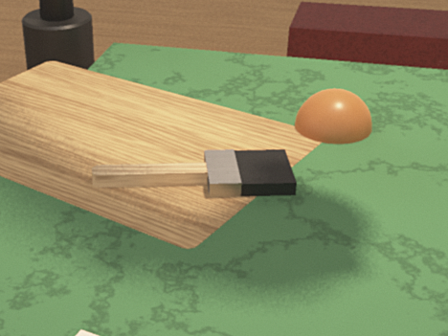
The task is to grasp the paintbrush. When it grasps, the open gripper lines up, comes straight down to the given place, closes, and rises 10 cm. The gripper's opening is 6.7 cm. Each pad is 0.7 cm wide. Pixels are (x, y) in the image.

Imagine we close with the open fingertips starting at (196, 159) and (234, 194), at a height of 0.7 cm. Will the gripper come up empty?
No
